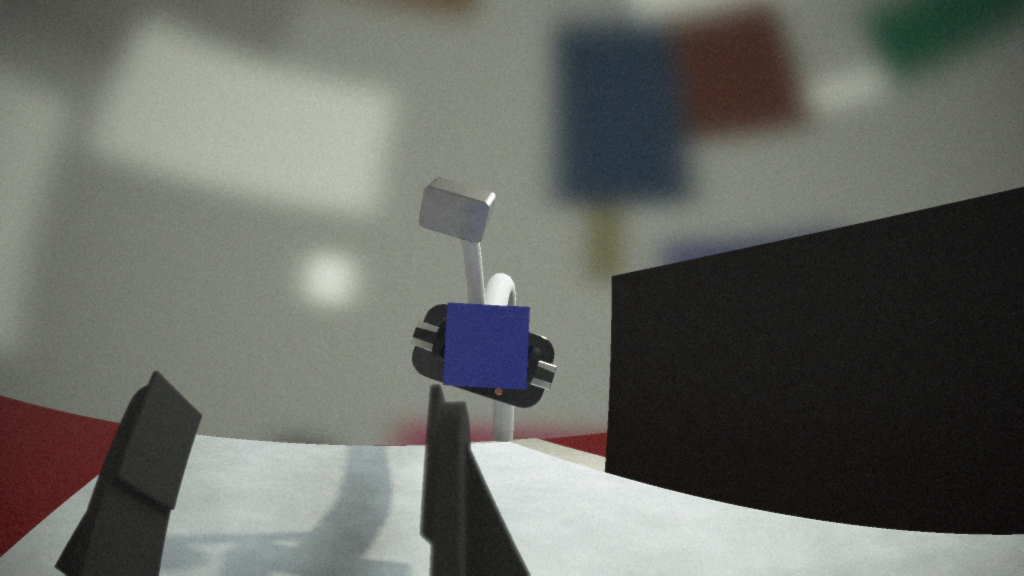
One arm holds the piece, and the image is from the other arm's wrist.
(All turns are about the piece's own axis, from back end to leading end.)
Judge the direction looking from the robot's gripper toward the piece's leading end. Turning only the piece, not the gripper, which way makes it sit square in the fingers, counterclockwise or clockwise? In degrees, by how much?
Counterclockwise, 15.4°

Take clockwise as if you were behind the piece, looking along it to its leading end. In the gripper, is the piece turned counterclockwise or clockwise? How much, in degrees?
Clockwise, 15.4°

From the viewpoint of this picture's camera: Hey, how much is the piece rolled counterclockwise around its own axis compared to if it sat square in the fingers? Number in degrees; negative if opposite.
15.4

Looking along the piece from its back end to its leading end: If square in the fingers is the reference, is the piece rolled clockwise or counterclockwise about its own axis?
Clockwise
